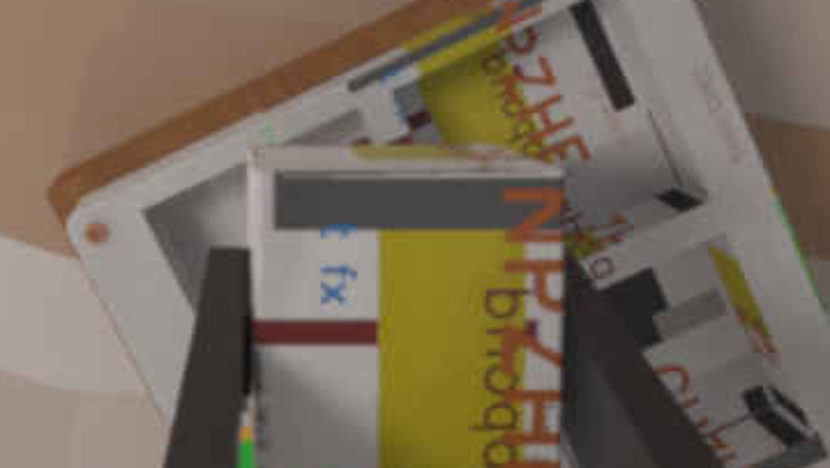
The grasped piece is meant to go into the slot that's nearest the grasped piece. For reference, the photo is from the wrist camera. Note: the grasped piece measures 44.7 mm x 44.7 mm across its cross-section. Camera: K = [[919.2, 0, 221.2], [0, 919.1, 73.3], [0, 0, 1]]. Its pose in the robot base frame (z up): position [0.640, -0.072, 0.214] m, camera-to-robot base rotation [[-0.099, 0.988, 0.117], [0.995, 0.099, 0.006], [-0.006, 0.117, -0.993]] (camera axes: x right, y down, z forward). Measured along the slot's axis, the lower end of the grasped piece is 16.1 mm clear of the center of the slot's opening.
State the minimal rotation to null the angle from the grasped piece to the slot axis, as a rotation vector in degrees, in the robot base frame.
[0, 5, 0]
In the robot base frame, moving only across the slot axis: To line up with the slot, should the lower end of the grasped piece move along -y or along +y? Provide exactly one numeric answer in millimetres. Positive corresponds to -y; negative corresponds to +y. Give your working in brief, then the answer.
Move right ≈ -12.3 mm, along [-0.43, 0.90, 0.00]
Move farther from the camera ≈ 1.2 mm, along [0.90, 0.43, 0.00]
y: -12.3 × 0.9 + 1.2 × 0.43 = -10.6 mm
Answer: 10.6
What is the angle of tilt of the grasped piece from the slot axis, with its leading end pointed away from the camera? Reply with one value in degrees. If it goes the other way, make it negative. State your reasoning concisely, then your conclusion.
If it were straight, the grasped piece would be seen about 20° from end-on
It's seen about 16° from end-on
Its rear end leans 20 - 16 = 4° closer to the camera, so its leading end points farther from the camera
Answer: 4
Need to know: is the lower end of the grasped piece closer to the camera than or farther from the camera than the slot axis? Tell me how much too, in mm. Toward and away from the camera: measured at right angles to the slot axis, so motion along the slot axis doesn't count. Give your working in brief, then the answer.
Leading end at (368, 265), slot at (300, 264)
Gap along the axis ≈ 16.1 mm
Pushed straight in, it lands at (356, 239)
Its miss has a component of 5.8 px closer to the camera
Scale that way ≈ 4.79 px/mm
Offset = 5.8 / 4.79 = 1.2 mm
Answer: Closer, 1.2 mm
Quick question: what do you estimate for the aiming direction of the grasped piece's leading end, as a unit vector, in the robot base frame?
[0.09, 0.00, -1.00]
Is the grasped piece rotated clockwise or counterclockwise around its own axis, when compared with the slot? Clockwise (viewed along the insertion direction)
Clockwise
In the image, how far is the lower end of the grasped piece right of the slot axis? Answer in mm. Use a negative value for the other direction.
12.3
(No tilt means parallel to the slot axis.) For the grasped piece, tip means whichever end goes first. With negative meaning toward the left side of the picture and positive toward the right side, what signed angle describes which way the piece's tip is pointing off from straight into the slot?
-2°
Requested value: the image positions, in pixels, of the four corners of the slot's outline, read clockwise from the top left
(140, 210), (358, 106), (458, 317), (245, 415)
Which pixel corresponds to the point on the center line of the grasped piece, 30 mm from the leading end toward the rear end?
(400, 311)
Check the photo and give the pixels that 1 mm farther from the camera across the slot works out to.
4.8
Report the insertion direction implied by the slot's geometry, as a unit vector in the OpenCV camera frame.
[0.01, -0.12, 0.99]
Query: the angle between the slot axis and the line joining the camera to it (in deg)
19 deg
